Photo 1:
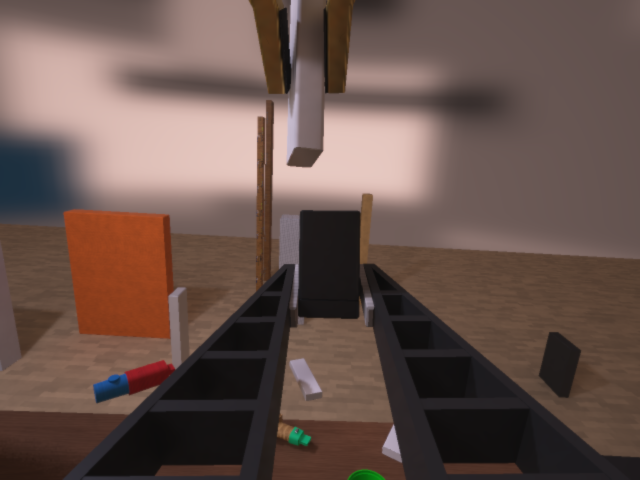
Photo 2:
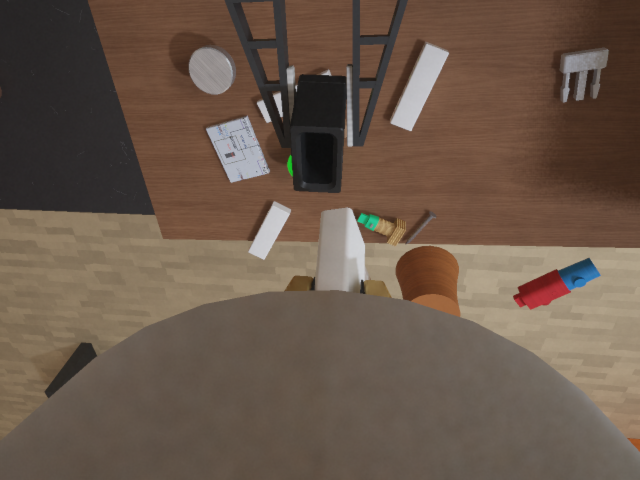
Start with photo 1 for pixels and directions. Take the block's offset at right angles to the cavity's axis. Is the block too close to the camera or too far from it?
Too far
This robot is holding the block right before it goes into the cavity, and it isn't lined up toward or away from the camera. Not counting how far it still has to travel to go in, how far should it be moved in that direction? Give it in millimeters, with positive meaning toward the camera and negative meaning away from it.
+9.8 mm
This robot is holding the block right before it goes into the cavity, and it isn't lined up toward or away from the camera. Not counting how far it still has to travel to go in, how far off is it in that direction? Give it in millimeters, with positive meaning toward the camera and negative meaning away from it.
-9.8 mm
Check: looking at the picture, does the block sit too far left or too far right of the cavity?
Too far left
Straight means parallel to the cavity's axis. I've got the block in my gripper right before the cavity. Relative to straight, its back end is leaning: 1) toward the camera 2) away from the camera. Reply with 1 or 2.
2
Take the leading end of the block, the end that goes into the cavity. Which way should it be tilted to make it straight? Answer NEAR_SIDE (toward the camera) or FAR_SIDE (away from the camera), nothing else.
FAR_SIDE
